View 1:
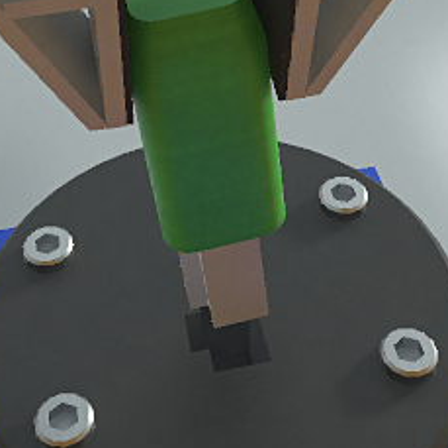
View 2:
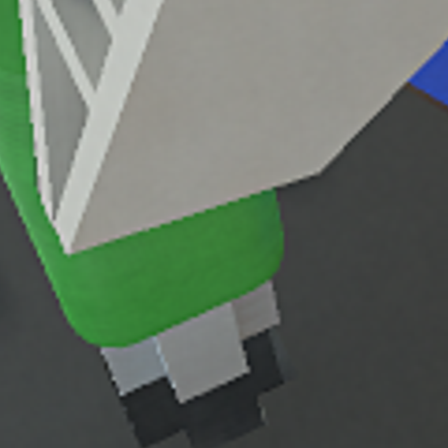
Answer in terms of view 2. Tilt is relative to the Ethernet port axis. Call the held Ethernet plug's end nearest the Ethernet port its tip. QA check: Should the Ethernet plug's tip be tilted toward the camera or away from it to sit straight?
The tip should be tilted 5° toward the camera.
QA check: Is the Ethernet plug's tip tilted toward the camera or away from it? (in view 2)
The tip is tilted 5° away from the camera.
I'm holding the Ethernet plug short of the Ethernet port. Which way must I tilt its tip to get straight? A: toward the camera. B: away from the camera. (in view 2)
A
